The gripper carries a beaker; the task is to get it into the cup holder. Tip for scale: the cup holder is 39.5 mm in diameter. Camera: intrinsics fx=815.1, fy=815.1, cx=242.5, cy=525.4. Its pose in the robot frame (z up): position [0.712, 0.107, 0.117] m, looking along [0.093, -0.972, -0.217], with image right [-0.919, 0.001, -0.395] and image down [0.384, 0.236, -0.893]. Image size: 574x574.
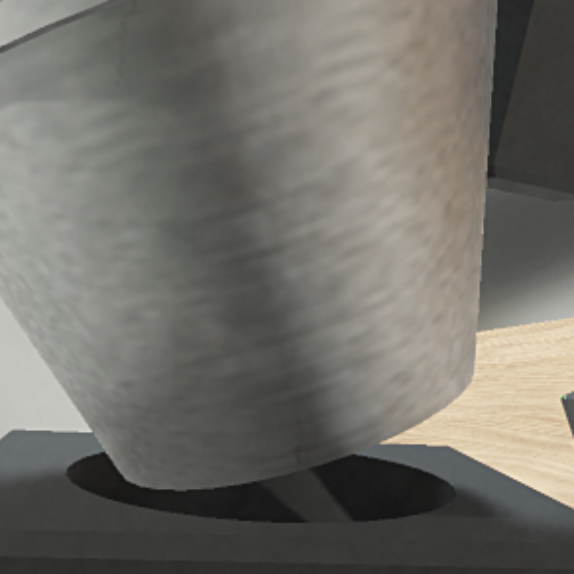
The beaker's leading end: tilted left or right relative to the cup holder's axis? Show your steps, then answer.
Leading end at (290,410)
30 mm back along its center line: (200,91)
If it were straight, that would be at (311,85)
The difference has a component of 108.1 px left
At about 11.08 px/mm, that's 108.1 / 11.08 = 9.8 mm
Its rear end leans asin(9.8 / 30) = 19° that way, so its leading end points right
=> Right
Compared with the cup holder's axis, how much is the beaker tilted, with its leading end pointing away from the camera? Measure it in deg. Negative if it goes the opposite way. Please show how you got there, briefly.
If it were straight, the beaker would be seen about 83° from end-on
It's seen about 74° from end-on
Its rear end leans 83 - 74 = 9° toward the camera, so its leading end points away from the camera
=> 9
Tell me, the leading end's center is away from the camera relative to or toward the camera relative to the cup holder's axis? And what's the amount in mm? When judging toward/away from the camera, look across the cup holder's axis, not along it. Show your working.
Leading end at (290,410), cup holder at (260,474)
Gap along the axis ≈ 6.7 mm
Pushed straight in, it lands at (286,475)
Its miss has a component of 0.9 px away from the camera
Scale that way ≈ 1.86 px/mm
Offset = 0.9 / 1.86 = 0.5 mm
=> Away, 0.5 mm
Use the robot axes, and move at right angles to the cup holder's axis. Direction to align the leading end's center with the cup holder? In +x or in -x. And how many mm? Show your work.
Move right ≈ -2.6 mm, along [-0.90, 0.05, -0.44]
Move away from the camera ≈ -0.5 mm, along [-0.05, -1.00, 0.00]
x: -2.6 × -0.9 + -0.5 × -0.05 = 2.4 mm
=> +x, 2.4 mm
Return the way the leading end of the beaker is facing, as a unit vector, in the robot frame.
[0.11, -0.16, -0.98]
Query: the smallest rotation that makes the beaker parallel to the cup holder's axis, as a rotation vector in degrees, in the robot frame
[7, -19, 4]
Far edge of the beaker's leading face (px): (282,370)
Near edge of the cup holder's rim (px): (254,521)
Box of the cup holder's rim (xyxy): [66, 443, 455, 523]
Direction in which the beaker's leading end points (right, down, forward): [0.29, 0.88, 0.38]
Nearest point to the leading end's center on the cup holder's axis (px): (264,409)
